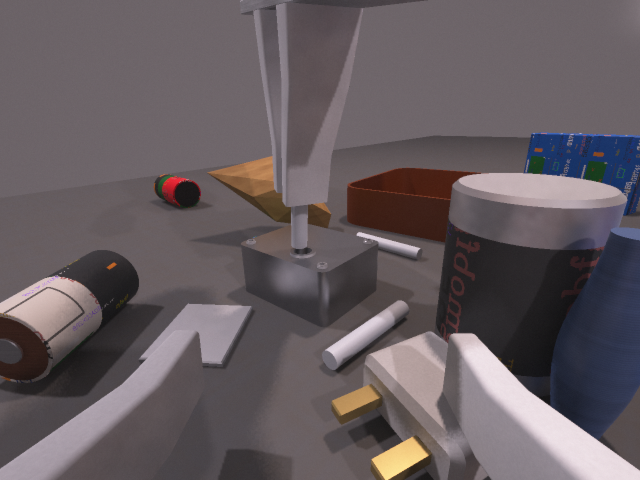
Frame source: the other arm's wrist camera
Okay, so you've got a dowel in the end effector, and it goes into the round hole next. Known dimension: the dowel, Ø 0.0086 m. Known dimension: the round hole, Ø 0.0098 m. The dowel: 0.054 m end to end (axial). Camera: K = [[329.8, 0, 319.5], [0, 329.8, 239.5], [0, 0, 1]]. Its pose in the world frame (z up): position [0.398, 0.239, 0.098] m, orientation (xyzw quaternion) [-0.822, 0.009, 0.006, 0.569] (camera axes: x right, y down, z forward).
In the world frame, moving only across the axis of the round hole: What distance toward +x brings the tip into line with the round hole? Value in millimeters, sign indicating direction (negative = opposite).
2

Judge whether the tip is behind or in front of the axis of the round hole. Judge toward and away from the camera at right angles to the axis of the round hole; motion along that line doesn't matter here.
behind

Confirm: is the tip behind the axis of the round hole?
yes

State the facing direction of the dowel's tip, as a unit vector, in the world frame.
[-0.06, 0.19, -0.98]

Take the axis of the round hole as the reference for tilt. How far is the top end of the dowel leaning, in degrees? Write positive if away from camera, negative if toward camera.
-11.2°

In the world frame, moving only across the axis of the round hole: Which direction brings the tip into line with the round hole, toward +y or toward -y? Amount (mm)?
-y, 6 mm

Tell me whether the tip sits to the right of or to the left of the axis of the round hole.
left

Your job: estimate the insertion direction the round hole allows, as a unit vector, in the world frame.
[0.00, 0.00, -1.00]

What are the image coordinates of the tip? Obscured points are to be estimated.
[299, 244]

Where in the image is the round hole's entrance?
[302, 250]

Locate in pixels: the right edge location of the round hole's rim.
[311, 250]

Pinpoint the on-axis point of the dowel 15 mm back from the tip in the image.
[299, 220]

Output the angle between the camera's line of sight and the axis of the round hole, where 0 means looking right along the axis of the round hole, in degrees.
67.7 degrees

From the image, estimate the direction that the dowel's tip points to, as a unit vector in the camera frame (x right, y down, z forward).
[-0.04, 0.85, 0.52]

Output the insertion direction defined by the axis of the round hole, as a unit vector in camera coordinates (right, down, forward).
[0.02, 0.94, 0.35]

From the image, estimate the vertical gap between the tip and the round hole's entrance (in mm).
1 mm

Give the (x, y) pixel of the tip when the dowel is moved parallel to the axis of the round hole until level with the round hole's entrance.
[299, 246]

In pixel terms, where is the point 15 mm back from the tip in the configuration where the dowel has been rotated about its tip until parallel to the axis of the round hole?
[298, 218]
